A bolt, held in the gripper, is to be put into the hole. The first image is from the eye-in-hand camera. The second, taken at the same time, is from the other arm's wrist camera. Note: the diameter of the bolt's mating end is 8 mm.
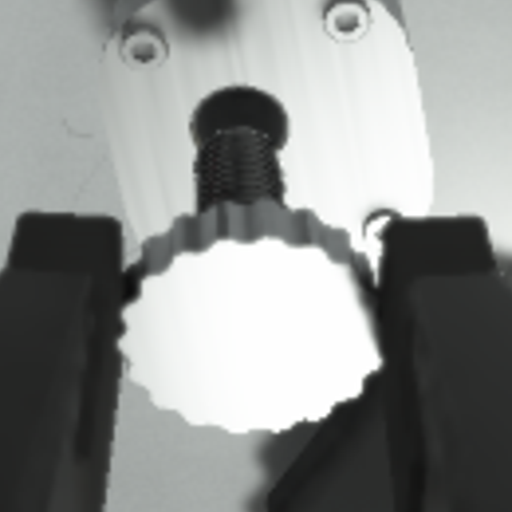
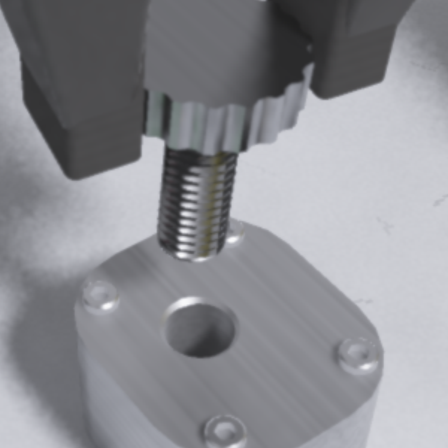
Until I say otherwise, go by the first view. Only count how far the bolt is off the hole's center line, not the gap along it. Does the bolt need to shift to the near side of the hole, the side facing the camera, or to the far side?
far
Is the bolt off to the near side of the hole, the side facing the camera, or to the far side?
near
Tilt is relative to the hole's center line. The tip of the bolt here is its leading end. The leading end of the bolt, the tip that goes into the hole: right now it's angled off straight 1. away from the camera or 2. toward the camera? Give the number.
2
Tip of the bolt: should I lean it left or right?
Right.
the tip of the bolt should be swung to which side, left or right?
right
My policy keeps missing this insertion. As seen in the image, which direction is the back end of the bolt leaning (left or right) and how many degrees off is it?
Right, 3 degrees
